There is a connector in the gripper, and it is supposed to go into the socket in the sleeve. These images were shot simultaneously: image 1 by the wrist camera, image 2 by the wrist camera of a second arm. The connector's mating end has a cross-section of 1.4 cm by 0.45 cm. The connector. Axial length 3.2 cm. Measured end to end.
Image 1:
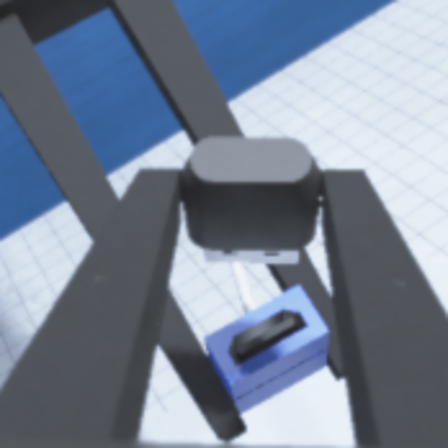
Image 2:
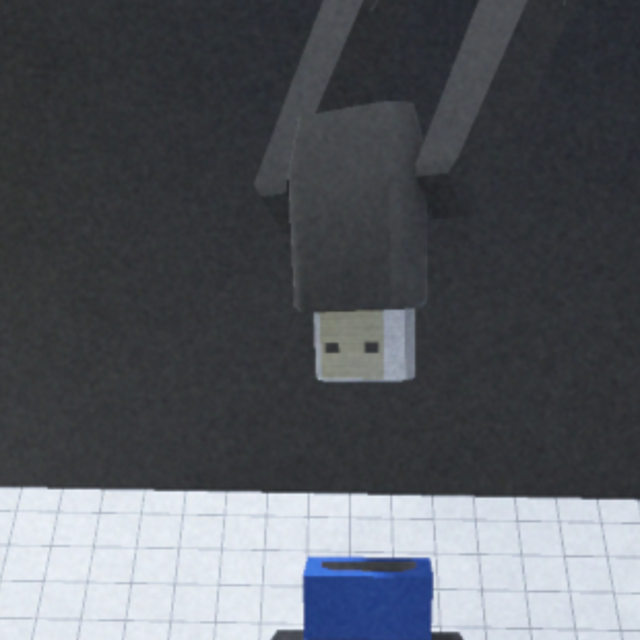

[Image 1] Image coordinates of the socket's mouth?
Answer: (265, 334)
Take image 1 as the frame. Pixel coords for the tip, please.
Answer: (251, 249)
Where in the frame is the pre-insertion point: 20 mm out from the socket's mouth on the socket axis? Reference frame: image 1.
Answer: (261, 296)
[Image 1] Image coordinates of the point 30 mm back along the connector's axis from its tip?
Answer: (250, 164)
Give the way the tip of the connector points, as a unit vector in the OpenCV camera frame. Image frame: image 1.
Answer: [0.08, 0.44, 0.90]
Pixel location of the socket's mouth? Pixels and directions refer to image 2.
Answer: (368, 566)
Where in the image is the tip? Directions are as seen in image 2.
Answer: (361, 379)
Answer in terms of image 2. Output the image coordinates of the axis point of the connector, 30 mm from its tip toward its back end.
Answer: (355, 127)
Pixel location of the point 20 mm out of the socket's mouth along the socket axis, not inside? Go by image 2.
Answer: (370, 433)
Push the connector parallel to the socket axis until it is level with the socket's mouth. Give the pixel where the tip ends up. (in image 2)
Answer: (359, 576)
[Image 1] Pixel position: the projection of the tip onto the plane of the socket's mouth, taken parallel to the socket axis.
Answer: (257, 308)
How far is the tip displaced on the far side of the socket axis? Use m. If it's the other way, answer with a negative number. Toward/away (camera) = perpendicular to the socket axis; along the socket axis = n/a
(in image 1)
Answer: 0.0049
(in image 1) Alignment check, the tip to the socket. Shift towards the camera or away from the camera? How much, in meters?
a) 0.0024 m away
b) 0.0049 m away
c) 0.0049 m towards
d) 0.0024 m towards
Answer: c
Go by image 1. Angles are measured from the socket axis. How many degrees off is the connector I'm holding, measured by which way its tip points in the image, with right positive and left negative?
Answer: -2°
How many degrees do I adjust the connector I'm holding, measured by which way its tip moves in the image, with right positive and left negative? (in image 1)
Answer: 2°
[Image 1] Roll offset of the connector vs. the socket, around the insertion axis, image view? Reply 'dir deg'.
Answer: cw 30
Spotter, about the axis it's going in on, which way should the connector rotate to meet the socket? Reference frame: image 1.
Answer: Counterclockwise
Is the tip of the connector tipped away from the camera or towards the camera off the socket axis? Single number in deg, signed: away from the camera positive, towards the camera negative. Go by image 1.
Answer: 0
